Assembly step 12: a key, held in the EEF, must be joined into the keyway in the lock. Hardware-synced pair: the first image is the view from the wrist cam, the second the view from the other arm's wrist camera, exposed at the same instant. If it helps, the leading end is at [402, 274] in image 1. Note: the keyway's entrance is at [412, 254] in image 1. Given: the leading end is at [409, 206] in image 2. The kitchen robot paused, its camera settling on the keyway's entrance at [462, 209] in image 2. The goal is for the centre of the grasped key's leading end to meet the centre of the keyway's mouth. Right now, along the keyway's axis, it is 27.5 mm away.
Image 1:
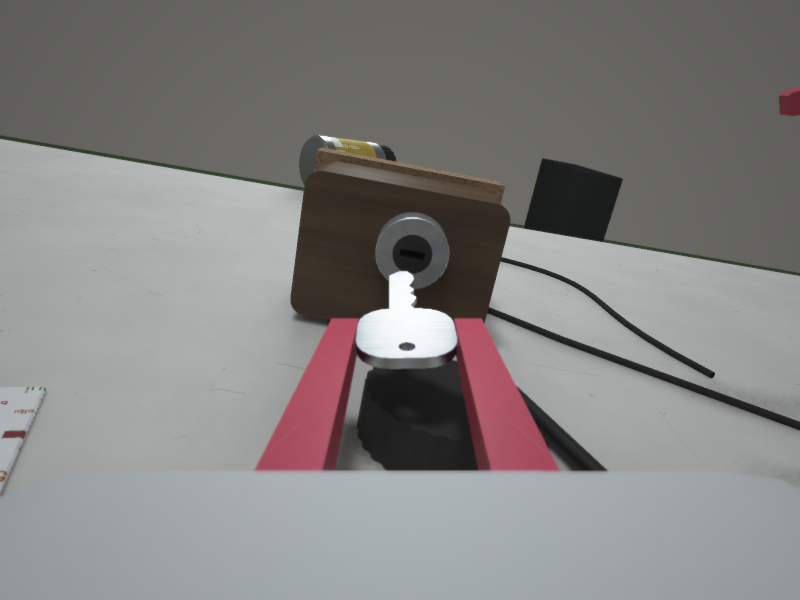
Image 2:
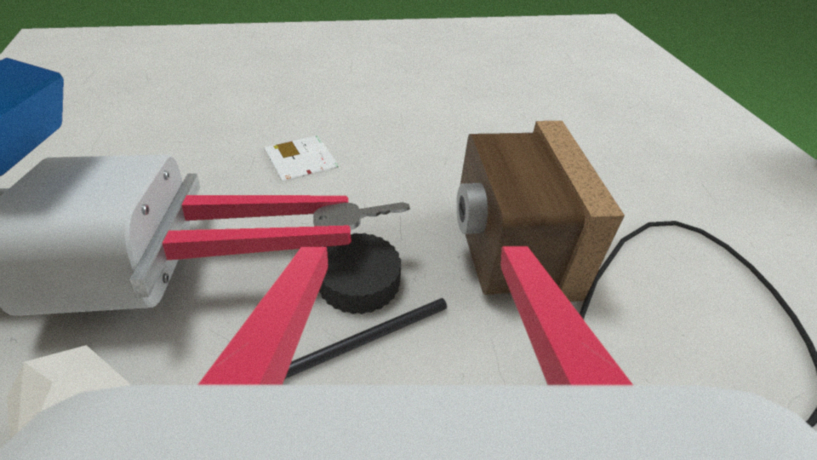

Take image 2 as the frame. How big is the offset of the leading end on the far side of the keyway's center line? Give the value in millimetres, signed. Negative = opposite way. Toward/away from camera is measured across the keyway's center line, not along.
2.3

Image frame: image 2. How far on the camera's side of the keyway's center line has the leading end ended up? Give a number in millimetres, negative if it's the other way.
-2.3

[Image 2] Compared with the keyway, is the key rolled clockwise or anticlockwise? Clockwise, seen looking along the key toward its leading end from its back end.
anticlockwise

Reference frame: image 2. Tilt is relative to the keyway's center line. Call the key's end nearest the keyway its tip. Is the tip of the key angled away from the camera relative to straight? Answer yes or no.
no

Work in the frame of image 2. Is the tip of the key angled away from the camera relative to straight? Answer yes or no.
no

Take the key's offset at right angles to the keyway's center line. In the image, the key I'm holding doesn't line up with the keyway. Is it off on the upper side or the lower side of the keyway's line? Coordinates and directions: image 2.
upper

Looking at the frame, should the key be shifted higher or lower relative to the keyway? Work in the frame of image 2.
Lower
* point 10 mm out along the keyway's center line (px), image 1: [412, 261]
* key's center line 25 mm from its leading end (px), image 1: [404, 311]
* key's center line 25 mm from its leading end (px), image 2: [362, 213]
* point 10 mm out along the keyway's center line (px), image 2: [443, 209]
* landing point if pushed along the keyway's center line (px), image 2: [460, 204]
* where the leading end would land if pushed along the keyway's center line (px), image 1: [403, 252]
